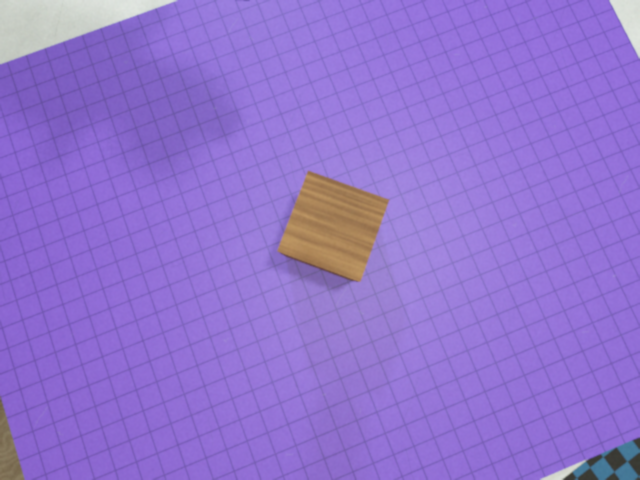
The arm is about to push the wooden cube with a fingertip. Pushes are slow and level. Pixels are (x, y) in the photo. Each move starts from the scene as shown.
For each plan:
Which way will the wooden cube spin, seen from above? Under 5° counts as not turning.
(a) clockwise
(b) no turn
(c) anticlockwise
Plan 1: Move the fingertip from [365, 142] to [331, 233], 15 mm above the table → b
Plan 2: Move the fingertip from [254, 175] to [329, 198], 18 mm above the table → a
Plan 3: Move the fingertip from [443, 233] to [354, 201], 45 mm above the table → c
